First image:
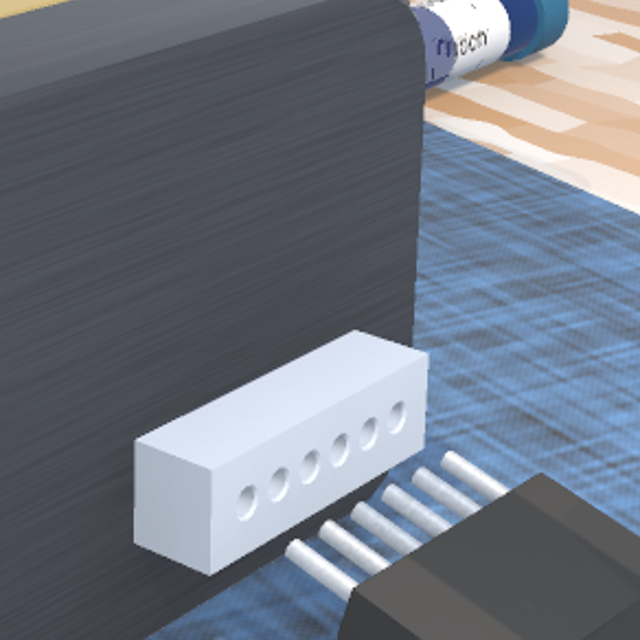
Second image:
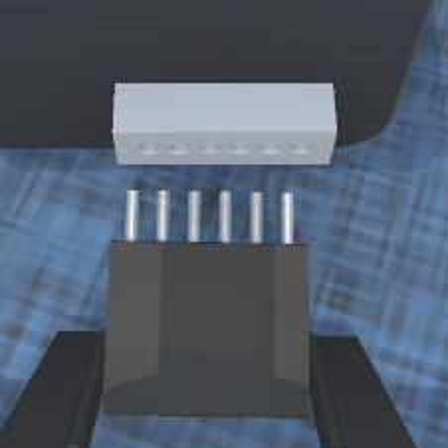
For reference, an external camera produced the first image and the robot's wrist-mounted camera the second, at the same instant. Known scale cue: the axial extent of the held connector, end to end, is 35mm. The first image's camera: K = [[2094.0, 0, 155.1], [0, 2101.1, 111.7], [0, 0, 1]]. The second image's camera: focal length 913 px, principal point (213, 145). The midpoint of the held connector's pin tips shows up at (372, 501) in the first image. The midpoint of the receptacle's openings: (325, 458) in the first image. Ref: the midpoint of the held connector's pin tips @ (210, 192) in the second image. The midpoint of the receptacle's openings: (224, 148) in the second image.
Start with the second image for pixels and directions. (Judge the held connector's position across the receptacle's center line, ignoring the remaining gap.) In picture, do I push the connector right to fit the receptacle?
Yes

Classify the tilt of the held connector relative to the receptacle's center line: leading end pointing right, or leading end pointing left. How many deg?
Right, 1°

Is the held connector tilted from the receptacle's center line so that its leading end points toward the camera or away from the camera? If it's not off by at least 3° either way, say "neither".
Toward

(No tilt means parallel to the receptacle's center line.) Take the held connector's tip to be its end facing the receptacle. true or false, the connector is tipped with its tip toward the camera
true

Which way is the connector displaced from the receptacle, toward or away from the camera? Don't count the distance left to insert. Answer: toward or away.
away

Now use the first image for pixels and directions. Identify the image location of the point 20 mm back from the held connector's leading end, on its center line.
(539, 619)

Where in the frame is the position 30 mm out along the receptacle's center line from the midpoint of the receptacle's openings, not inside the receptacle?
(590, 557)

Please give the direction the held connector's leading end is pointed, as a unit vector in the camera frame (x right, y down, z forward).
[-0.72, -0.45, 0.54]

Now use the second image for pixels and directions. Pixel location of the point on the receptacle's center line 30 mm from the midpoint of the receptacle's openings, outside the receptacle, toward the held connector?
(226, 322)

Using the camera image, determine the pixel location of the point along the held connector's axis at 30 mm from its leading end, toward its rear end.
(206, 381)

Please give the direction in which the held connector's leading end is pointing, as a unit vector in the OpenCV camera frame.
[0.02, -0.97, 0.25]

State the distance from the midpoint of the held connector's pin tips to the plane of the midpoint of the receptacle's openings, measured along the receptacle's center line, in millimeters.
7.5 mm

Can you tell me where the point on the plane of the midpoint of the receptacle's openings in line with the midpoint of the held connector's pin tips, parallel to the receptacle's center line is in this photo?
(210, 152)

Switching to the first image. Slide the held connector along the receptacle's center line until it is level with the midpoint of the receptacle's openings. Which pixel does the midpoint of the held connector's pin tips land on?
(310, 477)
